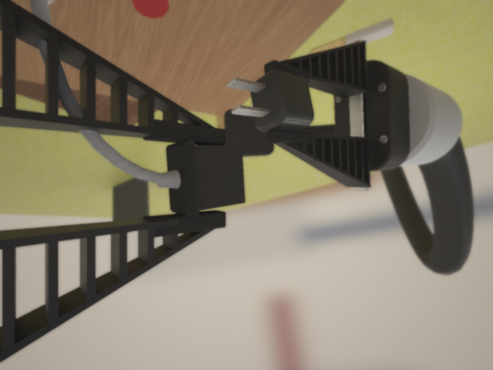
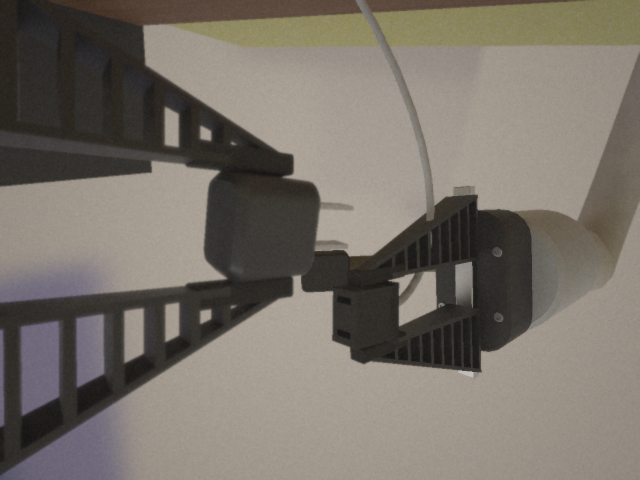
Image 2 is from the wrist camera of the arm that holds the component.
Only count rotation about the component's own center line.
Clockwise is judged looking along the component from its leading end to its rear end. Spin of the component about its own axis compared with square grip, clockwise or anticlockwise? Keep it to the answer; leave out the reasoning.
anticlockwise
